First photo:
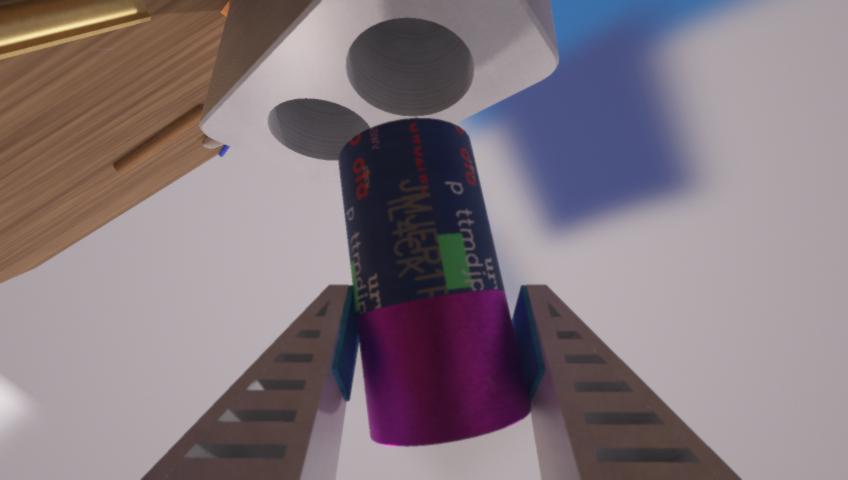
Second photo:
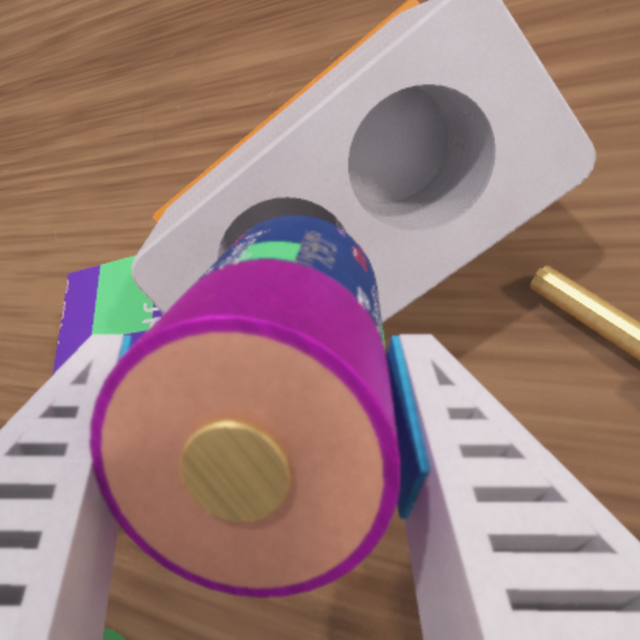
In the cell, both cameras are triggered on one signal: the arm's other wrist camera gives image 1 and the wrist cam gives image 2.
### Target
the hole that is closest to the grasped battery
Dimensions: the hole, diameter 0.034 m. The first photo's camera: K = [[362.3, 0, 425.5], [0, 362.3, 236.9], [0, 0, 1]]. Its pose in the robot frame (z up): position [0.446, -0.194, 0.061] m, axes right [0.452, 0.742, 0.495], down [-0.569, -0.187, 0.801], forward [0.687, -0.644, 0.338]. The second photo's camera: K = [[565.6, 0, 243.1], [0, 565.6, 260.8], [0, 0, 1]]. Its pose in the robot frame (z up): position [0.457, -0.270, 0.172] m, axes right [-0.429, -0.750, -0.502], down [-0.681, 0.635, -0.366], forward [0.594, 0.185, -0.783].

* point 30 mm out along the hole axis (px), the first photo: (408, 174)
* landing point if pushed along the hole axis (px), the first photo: (407, 80)
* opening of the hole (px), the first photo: (410, 75)
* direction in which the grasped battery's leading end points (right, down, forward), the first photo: [-0.17, -0.95, 0.27]
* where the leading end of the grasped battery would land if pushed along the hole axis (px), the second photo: (288, 258)
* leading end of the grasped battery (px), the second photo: (295, 293)
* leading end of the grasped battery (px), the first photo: (405, 156)
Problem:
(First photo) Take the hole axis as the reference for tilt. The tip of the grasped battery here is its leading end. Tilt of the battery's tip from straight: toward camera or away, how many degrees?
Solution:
Toward, 3°
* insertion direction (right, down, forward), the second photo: [0.02, -0.31, 0.95]
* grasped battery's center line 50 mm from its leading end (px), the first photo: (441, 364)
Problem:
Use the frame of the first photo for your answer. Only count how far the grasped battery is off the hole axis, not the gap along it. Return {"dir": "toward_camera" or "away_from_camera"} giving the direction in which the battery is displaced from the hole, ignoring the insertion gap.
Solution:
{"dir": "away_from_camera"}
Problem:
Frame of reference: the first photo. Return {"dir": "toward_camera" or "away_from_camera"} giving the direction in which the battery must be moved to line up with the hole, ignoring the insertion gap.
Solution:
{"dir": "toward_camera"}
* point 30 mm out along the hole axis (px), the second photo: (293, 313)
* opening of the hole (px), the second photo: (285, 264)
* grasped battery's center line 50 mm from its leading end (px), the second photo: (254, 414)
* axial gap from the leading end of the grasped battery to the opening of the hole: 24 mm
